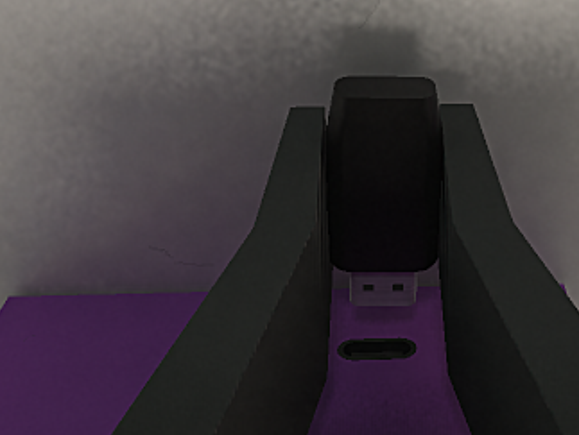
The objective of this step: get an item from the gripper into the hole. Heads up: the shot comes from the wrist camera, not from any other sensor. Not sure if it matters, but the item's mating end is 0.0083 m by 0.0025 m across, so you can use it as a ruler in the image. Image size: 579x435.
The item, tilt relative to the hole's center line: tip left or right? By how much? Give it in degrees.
left, 1.2 degrees

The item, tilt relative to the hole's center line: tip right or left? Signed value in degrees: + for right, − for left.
-1.2

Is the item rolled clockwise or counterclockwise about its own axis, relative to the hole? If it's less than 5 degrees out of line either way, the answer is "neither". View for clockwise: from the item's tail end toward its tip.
neither

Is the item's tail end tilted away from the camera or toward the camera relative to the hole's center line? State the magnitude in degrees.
toward, 8.4 degrees

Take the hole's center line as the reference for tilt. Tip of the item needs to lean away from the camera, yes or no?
No

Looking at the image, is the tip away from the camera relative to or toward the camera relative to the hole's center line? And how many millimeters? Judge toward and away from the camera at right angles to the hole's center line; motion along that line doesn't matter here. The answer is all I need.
toward, 0.7 mm

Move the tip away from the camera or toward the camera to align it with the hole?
away

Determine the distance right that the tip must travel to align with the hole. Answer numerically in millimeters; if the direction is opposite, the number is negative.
-0.9

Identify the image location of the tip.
(382,300)

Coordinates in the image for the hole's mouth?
(377,349)

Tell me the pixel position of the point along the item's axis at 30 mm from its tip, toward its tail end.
(384,93)

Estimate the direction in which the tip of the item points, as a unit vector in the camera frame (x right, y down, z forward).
[-0.03, 0.83, 0.56]

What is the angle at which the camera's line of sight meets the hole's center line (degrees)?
53.4 degrees

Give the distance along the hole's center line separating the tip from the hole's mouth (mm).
7.9 mm

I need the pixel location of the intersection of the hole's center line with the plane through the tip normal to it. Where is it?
(375,297)

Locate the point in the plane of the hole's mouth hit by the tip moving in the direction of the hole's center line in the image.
(383,352)
